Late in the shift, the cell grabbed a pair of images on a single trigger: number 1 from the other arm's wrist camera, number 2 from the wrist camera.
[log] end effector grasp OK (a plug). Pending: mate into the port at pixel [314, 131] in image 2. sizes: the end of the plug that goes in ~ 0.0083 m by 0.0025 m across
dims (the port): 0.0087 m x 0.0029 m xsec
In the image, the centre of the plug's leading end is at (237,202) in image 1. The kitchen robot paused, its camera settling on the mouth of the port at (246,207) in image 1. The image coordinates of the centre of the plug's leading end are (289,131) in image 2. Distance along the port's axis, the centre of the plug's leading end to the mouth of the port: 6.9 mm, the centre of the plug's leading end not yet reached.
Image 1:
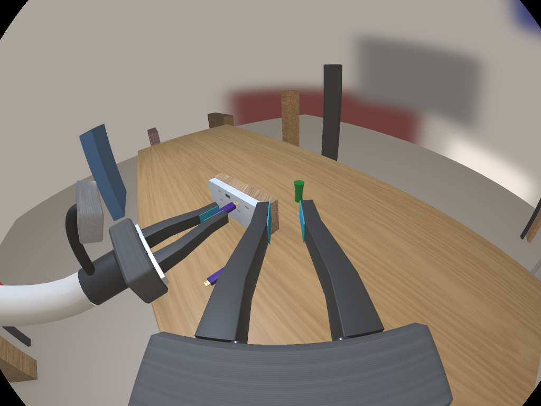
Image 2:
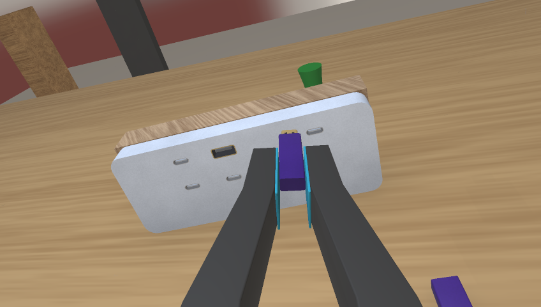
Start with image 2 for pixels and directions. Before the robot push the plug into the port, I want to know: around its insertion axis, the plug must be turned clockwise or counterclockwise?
Counterclockwise

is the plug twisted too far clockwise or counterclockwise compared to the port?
clockwise

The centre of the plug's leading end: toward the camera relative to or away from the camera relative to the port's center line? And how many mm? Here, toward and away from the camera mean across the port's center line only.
Toward, 5.2 mm

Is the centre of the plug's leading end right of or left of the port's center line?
Left

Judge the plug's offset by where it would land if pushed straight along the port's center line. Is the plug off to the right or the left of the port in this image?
The left

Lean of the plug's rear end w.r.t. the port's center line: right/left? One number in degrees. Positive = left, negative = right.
0

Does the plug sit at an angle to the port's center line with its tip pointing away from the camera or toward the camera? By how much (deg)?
Toward, 3°

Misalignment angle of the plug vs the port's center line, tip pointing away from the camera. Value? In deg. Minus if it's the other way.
-3

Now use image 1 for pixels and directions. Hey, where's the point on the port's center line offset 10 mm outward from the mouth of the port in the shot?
(241,210)

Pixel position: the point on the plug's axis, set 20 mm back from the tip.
(227,209)

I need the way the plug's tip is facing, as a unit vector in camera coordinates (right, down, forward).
[0.69, -0.47, 0.55]

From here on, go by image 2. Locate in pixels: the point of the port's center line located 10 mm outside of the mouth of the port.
(316,140)

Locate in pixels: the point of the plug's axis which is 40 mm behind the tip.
(292,180)

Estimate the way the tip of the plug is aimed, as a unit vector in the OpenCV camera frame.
[0.01, -0.56, 0.83]

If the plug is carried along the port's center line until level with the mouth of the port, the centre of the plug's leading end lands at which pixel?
(289,125)

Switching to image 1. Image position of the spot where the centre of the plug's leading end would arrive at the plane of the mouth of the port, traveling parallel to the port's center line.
(241,200)

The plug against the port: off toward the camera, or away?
away
